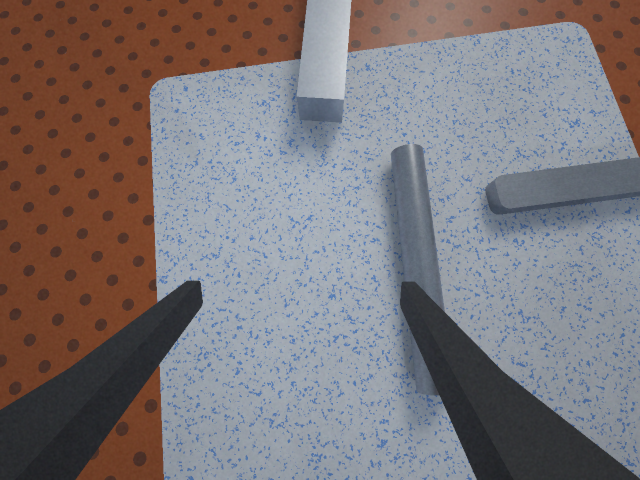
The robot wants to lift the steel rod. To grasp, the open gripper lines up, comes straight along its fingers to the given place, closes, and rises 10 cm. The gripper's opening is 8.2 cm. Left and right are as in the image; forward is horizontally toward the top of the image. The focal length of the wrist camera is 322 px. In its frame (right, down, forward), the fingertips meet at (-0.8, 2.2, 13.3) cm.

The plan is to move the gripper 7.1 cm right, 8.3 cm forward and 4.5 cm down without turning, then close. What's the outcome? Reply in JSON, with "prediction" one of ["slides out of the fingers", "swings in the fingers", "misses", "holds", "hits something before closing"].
{"prediction": "misses"}

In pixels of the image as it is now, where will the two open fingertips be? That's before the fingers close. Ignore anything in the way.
(357, 158) and (494, 158)
